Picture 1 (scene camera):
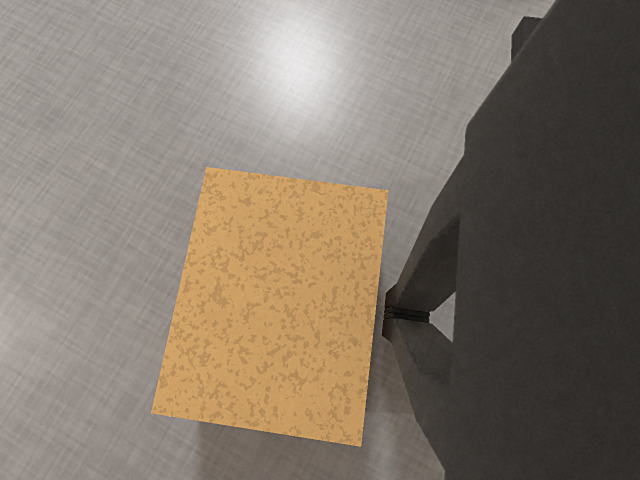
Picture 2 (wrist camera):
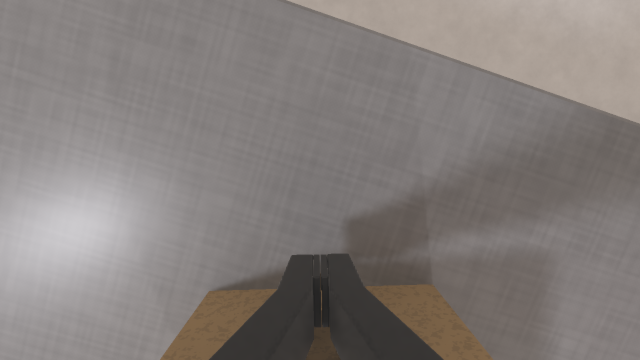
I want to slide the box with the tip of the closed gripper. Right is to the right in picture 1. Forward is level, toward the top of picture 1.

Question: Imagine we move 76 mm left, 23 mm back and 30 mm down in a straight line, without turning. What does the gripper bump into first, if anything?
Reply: The box
